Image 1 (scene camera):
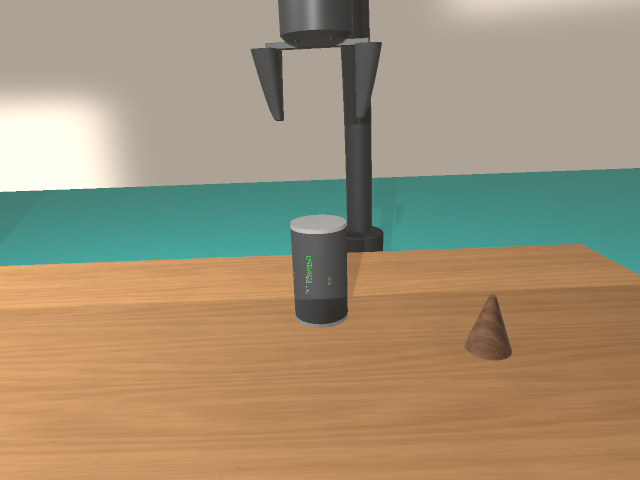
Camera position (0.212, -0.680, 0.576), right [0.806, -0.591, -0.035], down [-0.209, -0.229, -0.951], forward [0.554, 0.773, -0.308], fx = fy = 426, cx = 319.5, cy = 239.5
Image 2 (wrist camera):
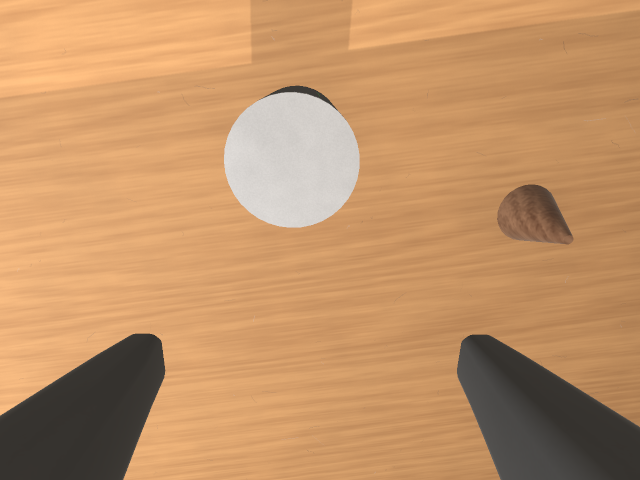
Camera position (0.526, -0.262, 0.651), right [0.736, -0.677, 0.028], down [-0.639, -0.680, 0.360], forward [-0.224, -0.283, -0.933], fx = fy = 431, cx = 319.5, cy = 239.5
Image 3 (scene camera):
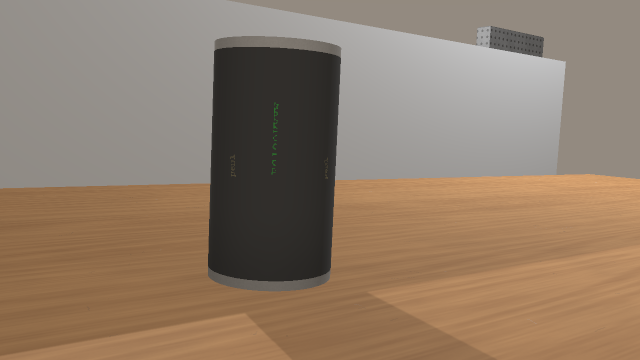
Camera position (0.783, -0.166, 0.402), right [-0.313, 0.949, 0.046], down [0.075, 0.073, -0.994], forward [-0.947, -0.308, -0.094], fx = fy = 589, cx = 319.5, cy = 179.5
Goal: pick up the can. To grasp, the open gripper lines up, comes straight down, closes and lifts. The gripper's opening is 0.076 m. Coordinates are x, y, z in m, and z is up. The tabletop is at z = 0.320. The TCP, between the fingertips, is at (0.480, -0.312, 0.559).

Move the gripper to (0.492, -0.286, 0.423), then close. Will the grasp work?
Yes

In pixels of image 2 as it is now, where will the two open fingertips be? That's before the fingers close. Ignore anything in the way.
(220, 156) and (364, 158)
